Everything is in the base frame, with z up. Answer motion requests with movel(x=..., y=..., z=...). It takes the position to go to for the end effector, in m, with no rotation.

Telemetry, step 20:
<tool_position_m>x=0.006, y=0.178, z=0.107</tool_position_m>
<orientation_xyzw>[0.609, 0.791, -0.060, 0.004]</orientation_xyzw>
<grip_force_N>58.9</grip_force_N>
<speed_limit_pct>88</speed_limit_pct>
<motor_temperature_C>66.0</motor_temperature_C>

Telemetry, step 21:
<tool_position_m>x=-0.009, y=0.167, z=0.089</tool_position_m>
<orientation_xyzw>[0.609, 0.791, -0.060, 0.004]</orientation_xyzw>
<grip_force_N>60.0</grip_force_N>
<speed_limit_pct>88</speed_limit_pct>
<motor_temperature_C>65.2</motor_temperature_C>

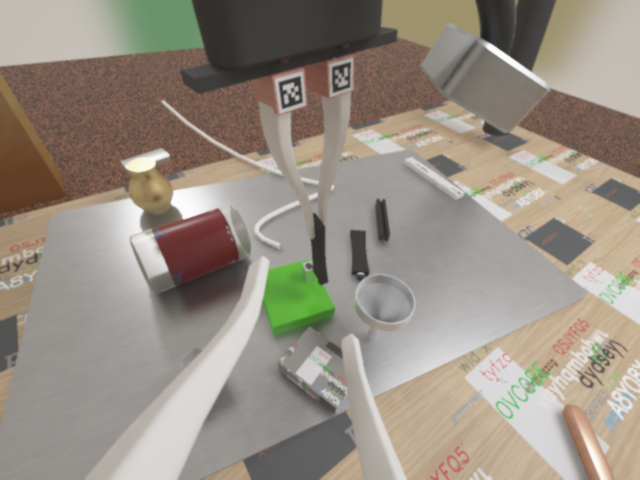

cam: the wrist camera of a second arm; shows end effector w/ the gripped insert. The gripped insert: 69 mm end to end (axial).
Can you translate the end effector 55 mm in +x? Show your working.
Now at x=-0.009, y=0.167, z=0.089
Move by x=0.055, y=0.000, z=0.000
x: -0.009 + 0.055 = 0.046
y: 0.167 + 0.000 = 0.167
z: 0.089 + 0.000 = 0.089
So: movel(x=0.046, y=0.167, z=0.089)
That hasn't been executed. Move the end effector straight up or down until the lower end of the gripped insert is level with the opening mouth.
movel(x=-0.009, y=0.167, z=0.089)
